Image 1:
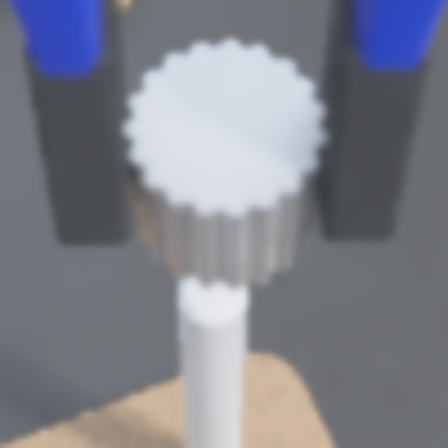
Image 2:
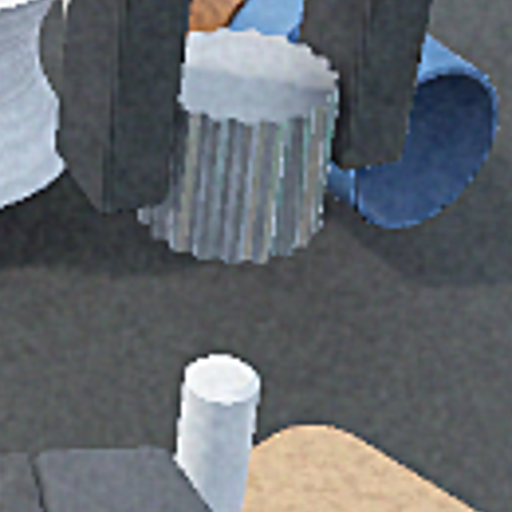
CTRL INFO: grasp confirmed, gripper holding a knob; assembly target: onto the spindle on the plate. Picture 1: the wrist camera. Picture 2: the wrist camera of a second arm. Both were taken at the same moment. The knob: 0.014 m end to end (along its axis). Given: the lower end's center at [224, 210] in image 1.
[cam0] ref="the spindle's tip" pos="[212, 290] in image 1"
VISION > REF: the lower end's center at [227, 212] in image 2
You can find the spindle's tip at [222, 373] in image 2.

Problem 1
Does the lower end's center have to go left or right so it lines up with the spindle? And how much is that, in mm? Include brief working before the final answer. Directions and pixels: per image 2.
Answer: Lower end at [227, 212], spindle at [222, 373]
Gap along the axis ≈ 18.1 mm
Pushed straight on, it lands at [208, 371]
Its miss has a component of 14.5 px left
Scale that way ≈ 10.63 px/mm
Offset = 14.5 / 10.63 = 1.4 mm
Answer: right, 1.4 mm
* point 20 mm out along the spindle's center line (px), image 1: [211, 193]
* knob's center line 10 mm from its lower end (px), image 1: [225, 153]
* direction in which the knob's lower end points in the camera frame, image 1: [0.01, 0.31, 0.95]
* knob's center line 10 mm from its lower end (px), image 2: [238, 117]
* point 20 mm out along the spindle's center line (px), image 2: [244, 196]
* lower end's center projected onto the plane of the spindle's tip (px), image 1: [223, 296]
